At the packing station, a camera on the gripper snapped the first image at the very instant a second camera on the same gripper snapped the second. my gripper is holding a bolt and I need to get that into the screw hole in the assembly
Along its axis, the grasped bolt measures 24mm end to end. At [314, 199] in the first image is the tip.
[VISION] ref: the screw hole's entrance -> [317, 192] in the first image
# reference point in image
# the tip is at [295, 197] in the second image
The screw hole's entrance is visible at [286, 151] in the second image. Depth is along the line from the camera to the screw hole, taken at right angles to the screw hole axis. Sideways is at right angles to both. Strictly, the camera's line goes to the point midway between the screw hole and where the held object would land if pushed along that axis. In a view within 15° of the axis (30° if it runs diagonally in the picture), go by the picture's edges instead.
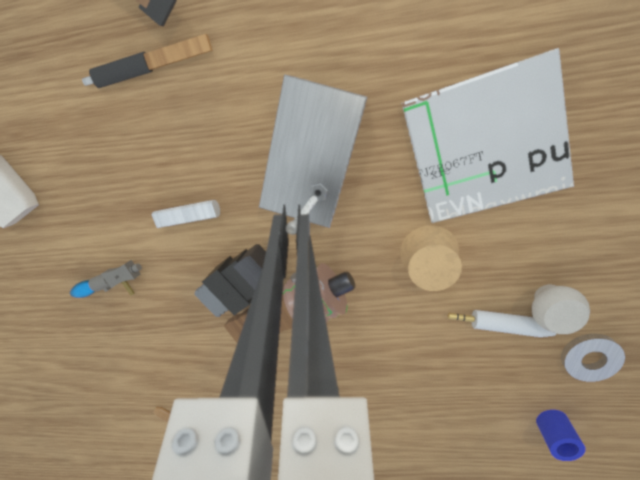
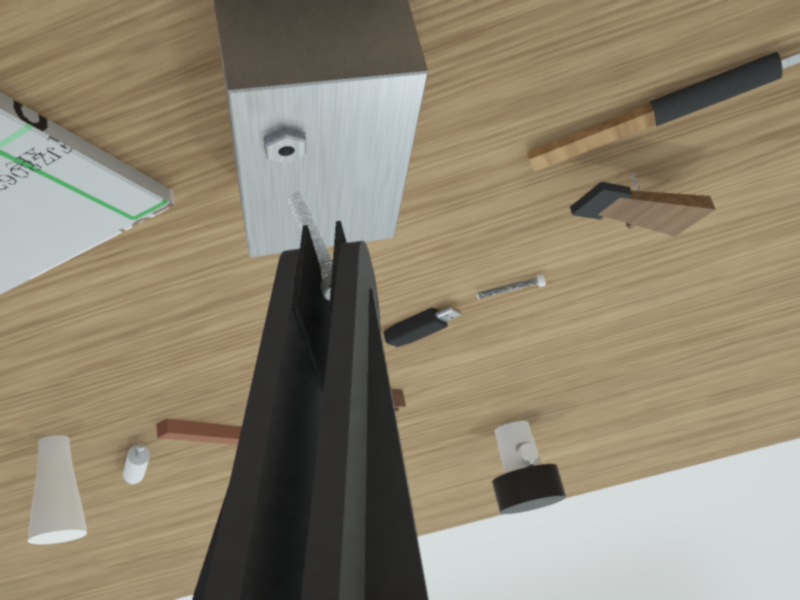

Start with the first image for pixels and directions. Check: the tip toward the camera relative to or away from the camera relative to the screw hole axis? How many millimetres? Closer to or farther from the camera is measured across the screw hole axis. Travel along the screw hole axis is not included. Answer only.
0 mm
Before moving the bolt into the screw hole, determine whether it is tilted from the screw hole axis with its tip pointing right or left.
right
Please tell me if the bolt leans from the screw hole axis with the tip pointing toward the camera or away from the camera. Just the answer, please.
toward
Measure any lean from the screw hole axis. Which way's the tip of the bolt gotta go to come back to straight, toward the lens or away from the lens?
Away
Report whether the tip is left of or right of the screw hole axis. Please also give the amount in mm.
0 mm
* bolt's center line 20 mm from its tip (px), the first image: [295, 223]
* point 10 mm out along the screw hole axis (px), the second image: [294, 196]
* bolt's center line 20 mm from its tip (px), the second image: [329, 273]
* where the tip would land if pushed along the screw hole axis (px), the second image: [286, 151]
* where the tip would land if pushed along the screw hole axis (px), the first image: [317, 193]
